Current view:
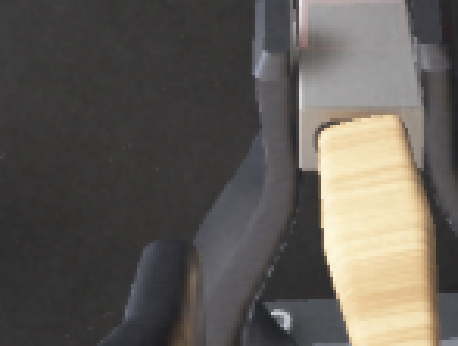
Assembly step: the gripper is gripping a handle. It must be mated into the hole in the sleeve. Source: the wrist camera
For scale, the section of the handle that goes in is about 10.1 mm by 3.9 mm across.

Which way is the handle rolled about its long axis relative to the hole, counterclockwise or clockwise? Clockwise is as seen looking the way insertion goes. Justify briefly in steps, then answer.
Across its leading end, its midline runs from [335, 134] to [387, 124]
Matched to the hole, that would run from [335, 129] to [387, 129]
So it's rolled about 11° counterclockwise
Answer: Counterclockwise
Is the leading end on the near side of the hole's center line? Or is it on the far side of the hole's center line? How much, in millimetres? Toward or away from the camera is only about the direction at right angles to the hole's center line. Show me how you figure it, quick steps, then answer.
Leading end at [361, 129], hole at [361, 140]
Gap along the axis ≈ 0.7 mm
Pushed straight in, it lands at [361, 127]
Its miss has a component of 13.6 px to the near side
Scale that way ≈ 7.91 px/mm
Offset = 13.6 / 7.91 = 1.7 mm
Answer: Near side, 1.7 mm
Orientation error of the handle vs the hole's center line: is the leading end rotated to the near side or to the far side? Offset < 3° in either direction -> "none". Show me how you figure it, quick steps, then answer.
If it were straight, the handle would be seen about 25° from end-on
It's seen about 14° from end-on
Its rear end leans 25 - 14 = 11° to the near side, so its leading end points to the far side
Answer: Far side
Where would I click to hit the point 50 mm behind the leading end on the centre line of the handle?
[384, 269]
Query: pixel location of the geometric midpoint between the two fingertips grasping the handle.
[393, 335]
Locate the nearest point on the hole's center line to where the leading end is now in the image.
[362, 143]
